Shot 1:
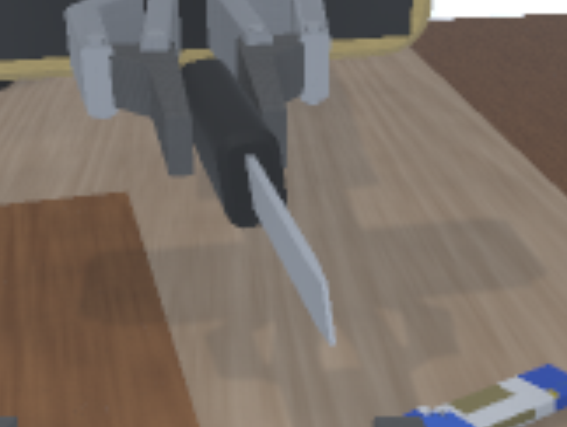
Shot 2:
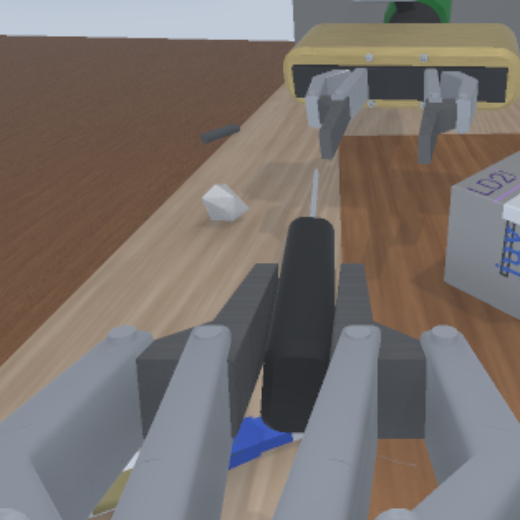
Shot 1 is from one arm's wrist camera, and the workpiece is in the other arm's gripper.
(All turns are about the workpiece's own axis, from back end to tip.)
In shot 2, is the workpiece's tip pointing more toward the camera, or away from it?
Away
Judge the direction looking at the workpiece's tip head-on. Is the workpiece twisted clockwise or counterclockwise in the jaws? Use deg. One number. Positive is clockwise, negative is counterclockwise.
-7
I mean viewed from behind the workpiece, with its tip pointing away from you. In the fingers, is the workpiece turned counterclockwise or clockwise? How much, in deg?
Clockwise, 7 deg
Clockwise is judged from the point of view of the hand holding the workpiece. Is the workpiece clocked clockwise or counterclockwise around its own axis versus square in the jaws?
Clockwise
